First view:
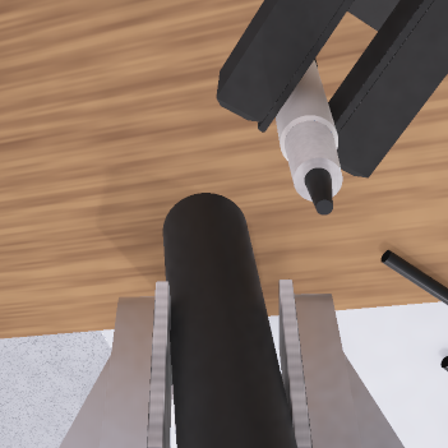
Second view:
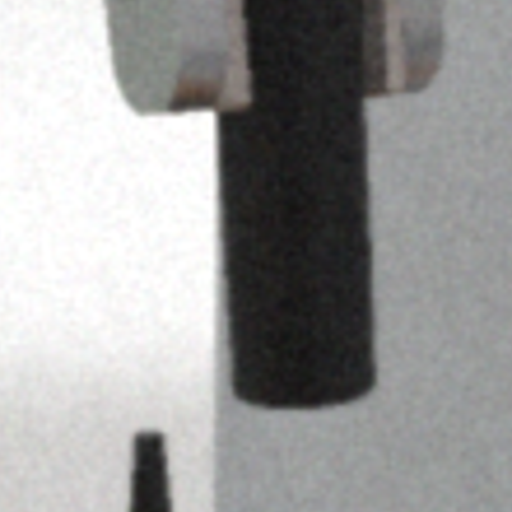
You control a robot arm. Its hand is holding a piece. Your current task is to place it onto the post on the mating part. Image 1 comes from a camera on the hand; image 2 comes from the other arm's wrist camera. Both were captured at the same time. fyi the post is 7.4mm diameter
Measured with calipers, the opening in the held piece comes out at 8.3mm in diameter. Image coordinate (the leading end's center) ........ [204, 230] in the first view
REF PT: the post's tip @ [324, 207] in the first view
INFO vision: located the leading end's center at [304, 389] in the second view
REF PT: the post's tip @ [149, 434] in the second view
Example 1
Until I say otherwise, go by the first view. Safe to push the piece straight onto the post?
No. Swing the piece's back end 4 degrees to the left, pivoting on its leading end. Move the piece 15.7 mm to the right and 1.3 mm nearer to the camera. Then guide it straight on.
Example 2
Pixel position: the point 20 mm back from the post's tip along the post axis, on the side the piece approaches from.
[342, 283]
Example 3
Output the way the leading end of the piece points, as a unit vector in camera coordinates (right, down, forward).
[0.02, -0.36, 0.93]
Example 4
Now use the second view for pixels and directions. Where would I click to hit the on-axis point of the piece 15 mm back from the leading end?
[294, 195]
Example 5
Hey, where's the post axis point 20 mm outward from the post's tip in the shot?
[143, 154]
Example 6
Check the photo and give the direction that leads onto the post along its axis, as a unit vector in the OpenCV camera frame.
[0.01, 0.95, 0.32]
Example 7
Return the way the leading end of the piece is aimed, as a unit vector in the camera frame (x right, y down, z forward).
[0.07, 0.93, 0.35]
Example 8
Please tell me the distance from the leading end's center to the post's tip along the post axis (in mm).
0.5 mm
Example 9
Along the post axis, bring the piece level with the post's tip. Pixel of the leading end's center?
[304, 396]
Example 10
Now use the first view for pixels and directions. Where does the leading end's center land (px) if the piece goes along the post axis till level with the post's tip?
[204, 228]
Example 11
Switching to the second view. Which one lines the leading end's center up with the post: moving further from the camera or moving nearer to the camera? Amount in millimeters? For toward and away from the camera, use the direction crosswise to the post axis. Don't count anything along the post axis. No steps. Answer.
nearer, 10.8 mm
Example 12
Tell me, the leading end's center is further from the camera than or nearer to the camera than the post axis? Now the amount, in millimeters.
further, 10.8 mm
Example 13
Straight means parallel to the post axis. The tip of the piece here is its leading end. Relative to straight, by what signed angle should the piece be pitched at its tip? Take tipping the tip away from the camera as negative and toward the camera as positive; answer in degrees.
+2°
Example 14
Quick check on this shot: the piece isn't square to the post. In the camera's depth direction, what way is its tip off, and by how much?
Away from the camera, 2°
